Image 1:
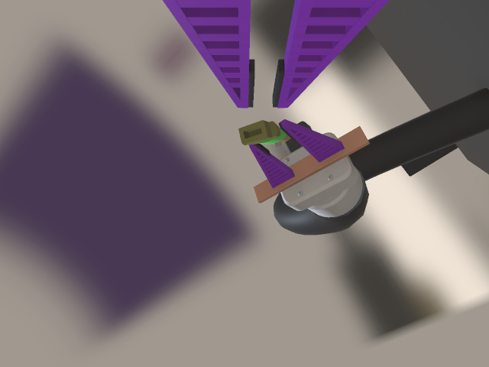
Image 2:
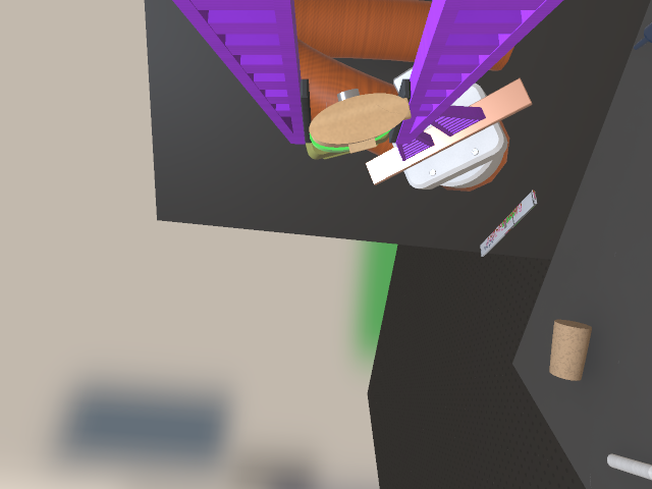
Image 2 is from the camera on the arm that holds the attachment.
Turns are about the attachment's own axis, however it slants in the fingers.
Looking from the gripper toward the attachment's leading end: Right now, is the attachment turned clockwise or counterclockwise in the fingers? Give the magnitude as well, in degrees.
counterclockwise, 14°
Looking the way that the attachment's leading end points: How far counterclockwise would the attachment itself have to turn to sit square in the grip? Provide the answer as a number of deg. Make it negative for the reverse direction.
-14
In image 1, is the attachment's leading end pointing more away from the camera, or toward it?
toward
